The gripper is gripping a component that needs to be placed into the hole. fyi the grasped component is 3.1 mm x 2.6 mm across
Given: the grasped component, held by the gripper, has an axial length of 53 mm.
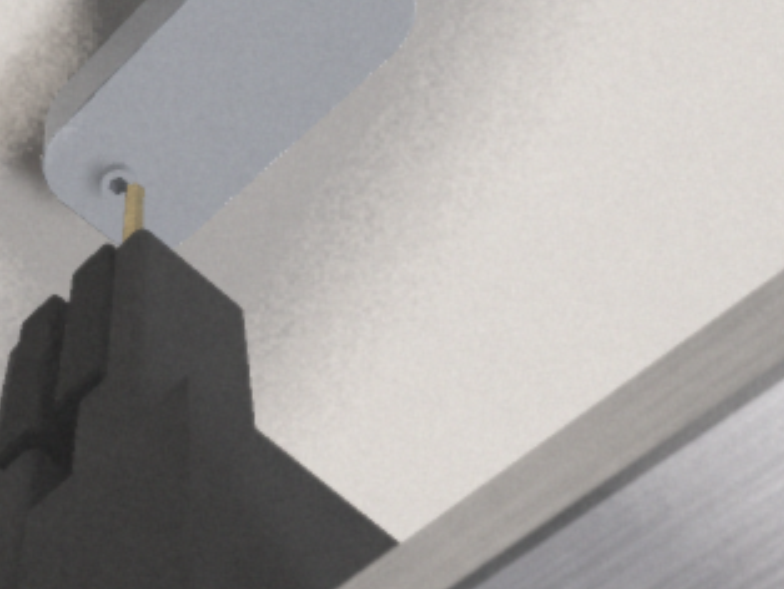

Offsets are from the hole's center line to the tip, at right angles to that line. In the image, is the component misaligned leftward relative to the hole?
No
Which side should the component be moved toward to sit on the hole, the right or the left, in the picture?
left
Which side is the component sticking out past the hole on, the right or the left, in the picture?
right
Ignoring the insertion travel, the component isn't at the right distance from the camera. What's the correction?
Move it farther from the camera.
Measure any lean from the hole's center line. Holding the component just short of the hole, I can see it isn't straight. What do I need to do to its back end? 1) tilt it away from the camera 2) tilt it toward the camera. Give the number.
1
